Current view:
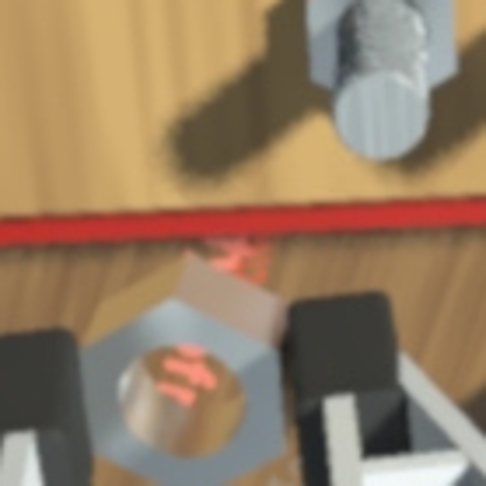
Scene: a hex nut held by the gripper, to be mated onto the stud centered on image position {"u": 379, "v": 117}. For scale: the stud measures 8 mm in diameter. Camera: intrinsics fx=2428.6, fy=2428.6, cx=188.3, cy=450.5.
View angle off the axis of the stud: 22°
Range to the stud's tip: 20.1 cm
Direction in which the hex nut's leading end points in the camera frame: [0.17, -0.50, 0.85]
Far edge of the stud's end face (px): (374, 160)
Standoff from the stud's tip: 44 mm
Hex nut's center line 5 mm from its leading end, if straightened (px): (194, 387)
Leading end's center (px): (200, 352)
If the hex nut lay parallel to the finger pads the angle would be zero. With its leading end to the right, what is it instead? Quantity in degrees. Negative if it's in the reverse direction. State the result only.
10
